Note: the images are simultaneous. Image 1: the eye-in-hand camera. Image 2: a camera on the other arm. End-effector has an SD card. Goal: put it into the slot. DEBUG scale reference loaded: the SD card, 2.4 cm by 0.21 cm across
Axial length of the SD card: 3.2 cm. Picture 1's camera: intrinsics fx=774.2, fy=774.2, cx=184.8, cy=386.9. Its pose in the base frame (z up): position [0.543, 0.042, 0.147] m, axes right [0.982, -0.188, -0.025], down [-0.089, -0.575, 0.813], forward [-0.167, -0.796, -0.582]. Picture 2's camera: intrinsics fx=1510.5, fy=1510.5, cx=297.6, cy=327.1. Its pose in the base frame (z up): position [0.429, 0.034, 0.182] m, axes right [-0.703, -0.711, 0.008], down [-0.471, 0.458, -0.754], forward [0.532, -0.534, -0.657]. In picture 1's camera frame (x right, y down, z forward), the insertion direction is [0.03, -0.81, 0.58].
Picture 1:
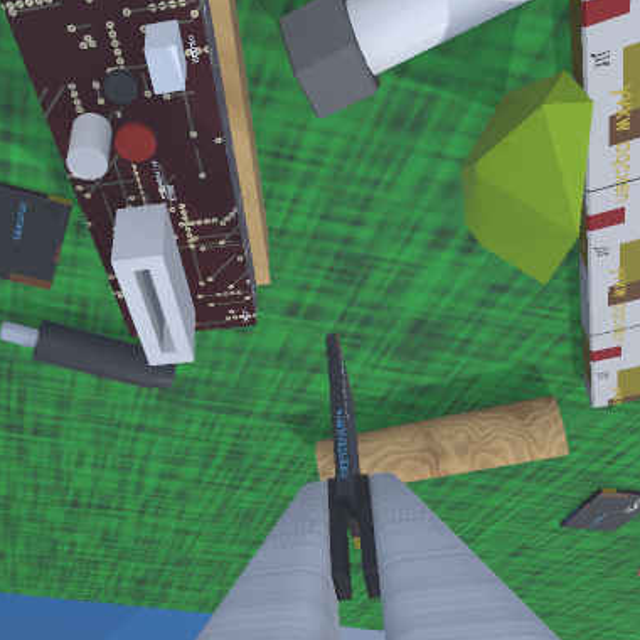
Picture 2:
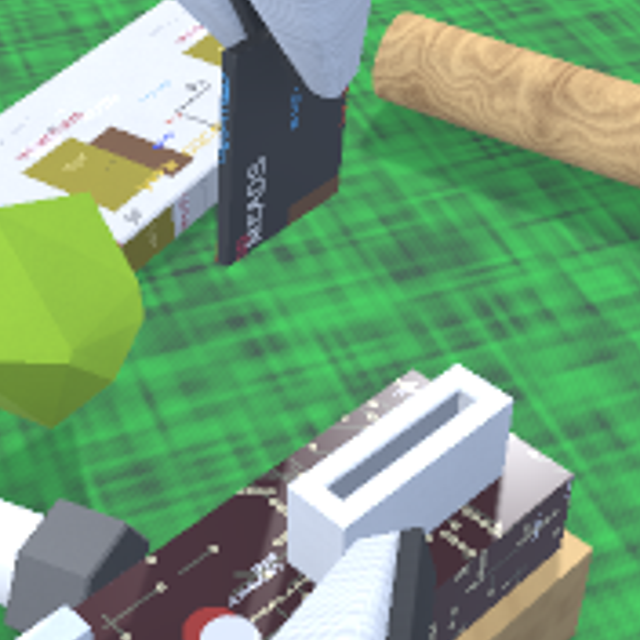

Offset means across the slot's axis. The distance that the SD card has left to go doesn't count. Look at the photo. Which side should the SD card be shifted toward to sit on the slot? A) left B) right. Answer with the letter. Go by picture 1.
A

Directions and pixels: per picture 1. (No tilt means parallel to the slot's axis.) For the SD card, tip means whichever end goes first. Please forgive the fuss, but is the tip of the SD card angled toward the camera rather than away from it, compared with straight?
Yes

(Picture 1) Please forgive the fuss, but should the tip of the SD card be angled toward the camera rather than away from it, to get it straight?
No

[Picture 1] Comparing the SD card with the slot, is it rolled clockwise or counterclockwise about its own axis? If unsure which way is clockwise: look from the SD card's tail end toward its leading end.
counterclockwise

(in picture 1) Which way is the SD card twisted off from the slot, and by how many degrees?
Counterclockwise, 6°

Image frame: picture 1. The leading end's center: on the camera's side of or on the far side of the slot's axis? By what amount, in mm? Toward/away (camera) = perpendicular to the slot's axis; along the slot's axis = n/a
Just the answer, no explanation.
8.0 mm to the far side

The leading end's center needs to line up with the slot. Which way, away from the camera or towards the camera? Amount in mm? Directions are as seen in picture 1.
8.0 mm towards
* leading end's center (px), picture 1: [340, 369]
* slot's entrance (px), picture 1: [155, 315]
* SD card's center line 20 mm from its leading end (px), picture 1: [347, 461]
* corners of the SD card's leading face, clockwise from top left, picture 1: [325, 334], [337, 332], [353, 400], [343, 401]
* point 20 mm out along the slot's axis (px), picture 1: [150, 399]
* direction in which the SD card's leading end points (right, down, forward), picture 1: [0.04, -0.84, 0.54]
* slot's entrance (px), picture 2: [403, 441]
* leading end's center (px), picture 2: [278, 226]
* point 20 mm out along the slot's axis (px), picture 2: [413, 319]
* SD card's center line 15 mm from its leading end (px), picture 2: [285, 134]
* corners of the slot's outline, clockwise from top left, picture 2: [326, 486], [460, 388], [476, 399], [343, 498]
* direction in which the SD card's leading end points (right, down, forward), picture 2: [-0.06, 0.76, 0.64]
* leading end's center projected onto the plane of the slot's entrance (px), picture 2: [278, 274]
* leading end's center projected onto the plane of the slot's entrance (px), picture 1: [336, 335]
